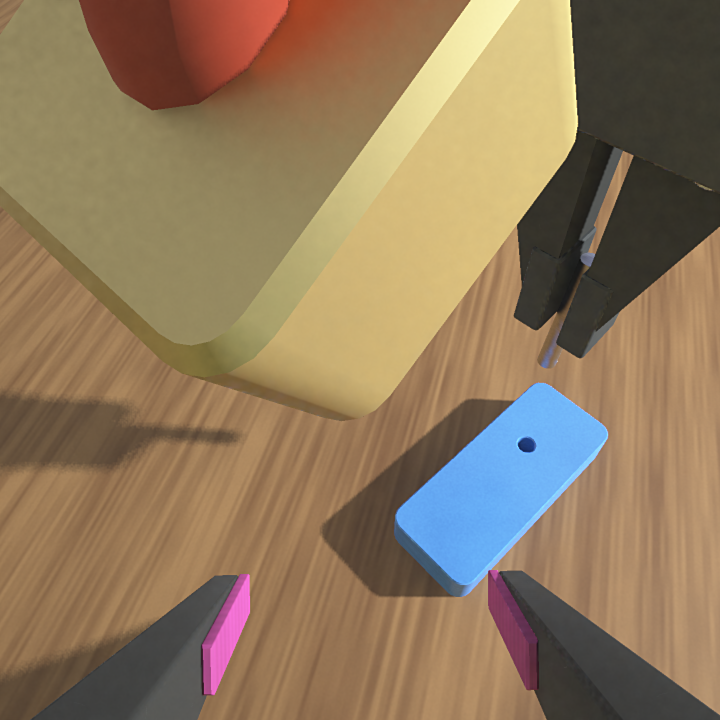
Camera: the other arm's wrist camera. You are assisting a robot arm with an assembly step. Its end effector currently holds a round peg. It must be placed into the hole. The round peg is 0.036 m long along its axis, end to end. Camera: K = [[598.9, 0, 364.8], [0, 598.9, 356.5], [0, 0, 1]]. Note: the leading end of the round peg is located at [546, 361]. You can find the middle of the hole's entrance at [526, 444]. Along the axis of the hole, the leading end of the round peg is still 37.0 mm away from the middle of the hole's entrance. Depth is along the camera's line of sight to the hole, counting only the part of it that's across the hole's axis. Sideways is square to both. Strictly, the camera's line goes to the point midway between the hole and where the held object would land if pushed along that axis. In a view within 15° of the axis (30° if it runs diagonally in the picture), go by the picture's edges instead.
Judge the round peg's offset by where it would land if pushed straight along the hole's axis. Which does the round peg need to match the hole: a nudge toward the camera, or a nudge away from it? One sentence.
It needs a nudge toward the camera.

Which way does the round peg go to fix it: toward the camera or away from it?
Toward the camera, 4 mm.

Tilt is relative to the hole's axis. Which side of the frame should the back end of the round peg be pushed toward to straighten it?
Left

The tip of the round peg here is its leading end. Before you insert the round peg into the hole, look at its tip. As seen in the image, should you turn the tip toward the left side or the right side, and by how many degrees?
The right side, 2 degrees

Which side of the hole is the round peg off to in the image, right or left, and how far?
Left, 3 mm

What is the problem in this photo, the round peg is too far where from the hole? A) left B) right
A

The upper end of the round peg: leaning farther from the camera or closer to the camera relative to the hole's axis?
farther

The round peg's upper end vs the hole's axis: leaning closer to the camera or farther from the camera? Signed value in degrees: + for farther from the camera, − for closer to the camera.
5
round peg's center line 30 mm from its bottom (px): [583, 278]
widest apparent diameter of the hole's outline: 18 px
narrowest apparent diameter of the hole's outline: 15 px
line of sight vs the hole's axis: 31°
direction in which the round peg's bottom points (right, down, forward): [-0.05, 0.64, 0.76]
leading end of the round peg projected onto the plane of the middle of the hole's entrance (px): [519, 429]
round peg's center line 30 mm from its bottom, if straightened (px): [576, 284]
